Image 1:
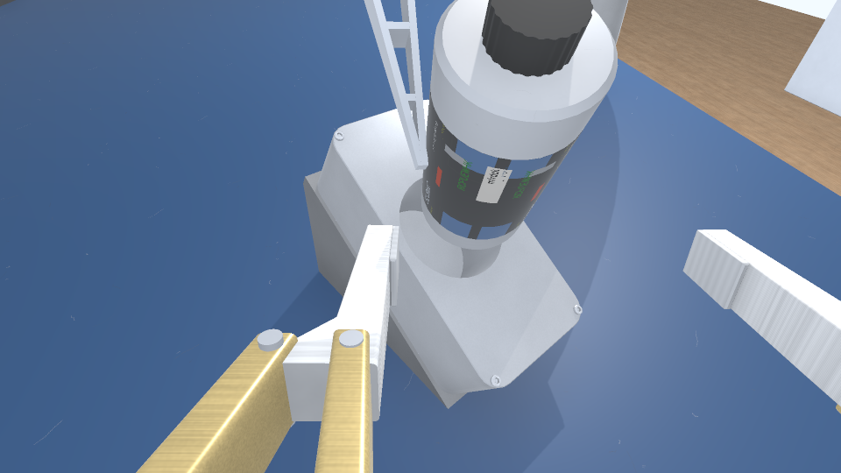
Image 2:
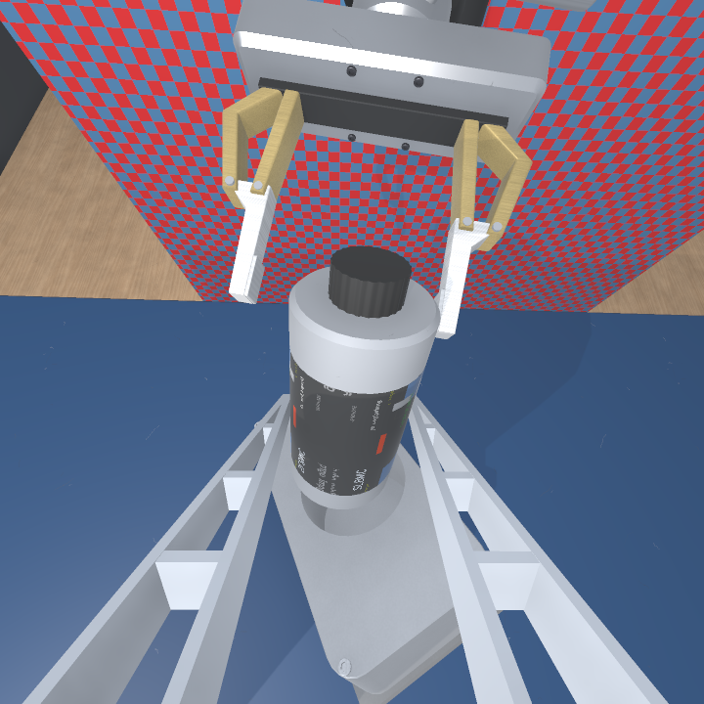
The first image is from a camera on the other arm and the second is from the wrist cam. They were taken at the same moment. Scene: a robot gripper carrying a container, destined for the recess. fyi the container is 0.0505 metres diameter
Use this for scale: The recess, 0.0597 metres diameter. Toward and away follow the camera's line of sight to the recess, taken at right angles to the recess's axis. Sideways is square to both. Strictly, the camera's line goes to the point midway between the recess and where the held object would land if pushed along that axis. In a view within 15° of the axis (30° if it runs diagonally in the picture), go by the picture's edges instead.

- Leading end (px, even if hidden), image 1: (472, 202)
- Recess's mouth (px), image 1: (452, 223)
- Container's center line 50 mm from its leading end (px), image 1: (492, 143)
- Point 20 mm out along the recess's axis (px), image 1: (470, 207)
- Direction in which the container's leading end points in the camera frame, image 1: [-0.04, 0.37, 0.93]
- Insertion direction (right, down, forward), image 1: [-0.37, 0.38, 0.85]
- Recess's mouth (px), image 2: (351, 479)
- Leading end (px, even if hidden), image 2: (340, 462)
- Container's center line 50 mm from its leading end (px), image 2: (350, 397)
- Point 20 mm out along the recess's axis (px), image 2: (342, 459)
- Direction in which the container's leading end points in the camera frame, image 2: [-0.11, 0.76, 0.64]
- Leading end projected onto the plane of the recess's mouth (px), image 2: (350, 483)
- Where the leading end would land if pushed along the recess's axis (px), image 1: (453, 220)
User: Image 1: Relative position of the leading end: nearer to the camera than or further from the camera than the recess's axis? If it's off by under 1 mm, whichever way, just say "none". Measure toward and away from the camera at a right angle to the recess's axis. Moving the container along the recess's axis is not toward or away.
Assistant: Further
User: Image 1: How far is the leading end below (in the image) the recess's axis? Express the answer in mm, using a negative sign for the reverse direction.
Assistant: -1
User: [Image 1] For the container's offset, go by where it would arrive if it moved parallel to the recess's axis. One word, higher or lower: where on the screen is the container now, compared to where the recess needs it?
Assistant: higher
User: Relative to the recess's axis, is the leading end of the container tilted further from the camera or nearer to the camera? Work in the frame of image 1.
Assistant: Further
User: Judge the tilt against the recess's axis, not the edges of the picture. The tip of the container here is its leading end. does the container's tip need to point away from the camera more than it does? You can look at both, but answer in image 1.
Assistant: no
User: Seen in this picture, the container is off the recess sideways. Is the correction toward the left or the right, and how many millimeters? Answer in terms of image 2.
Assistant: Toward the right, 2 mm
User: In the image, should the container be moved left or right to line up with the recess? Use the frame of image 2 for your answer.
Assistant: Right
